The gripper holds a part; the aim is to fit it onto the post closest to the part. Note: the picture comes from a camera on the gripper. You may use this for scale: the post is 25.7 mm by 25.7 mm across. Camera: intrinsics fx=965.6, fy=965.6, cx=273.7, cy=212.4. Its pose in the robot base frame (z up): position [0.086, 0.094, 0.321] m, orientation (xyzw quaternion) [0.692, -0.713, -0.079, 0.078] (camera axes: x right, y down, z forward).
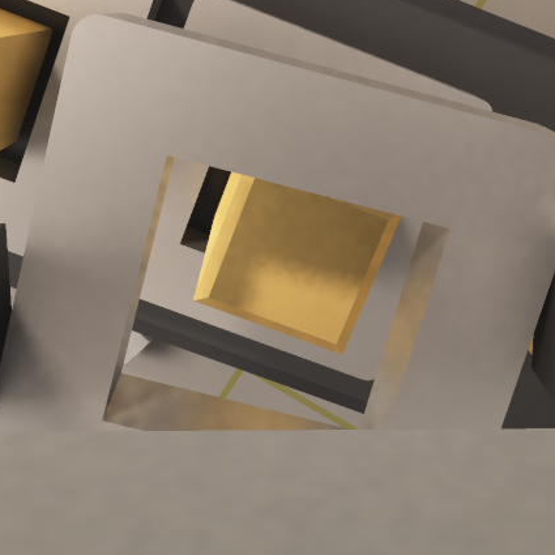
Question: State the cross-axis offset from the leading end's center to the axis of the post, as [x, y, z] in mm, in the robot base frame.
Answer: [0.4, -4.0, 0.0]
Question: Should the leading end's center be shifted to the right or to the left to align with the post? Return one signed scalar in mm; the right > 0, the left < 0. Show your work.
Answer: Leading end at (272, 289), post at (297, 259)
Gap along the axis ≈ 13.8 mm
Pushed straight on, it lands at (272, 262)
Its miss has a component of 25.7 px to the left
Scale that way ≈ 6.42 px/mm
Offset = 25.7 / 6.42 = 4.0 mm
=> +4.0
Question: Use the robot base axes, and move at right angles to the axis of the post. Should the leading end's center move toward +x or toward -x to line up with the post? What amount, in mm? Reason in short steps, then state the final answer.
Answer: Move to the right ≈ 4.0 mm, along [0.02, -1.00, 0.00]
Move further from the camera ≈ -0.4 mm, along [-1.00, -0.02, 0.00]
x: 4.0 × 0.02 + -0.4 × -1.0 = 0.5 mm
=> +x, 0.5 mm
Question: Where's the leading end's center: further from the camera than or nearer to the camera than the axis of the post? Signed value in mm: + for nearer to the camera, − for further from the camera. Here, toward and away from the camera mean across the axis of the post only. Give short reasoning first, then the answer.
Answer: Leading end at (272, 289), post at (297, 259)
Gap along the axis ≈ 13.8 mm
Pushed straight on, it lands at (272, 262)
Its miss has a component of 2.2 px further from the camera
Scale that way ≈ 6.19 px/mm
Offset = 2.2 / 6.19 = 0.4 mm
=> -0.4
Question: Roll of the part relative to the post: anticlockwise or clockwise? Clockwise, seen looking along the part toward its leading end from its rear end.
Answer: Anticlockwise
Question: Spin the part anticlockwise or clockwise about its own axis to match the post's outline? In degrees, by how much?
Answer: Clockwise, 6°
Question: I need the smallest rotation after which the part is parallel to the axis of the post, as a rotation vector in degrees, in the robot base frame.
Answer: [0, 0, 0]
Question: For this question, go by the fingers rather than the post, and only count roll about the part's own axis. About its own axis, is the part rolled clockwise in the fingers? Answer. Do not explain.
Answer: Yes
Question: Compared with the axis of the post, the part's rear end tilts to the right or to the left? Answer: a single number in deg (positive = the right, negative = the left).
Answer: 0
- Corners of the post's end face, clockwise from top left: (257, 170), (388, 220), (336, 344), (208, 297)
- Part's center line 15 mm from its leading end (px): (272, 324)
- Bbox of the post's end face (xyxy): [208, 170, 388, 344]
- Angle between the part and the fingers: 0°
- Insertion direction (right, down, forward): [0.00, -0.22, 0.98]
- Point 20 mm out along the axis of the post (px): (301, 298)
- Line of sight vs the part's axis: 17°
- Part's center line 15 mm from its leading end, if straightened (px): (272, 324)
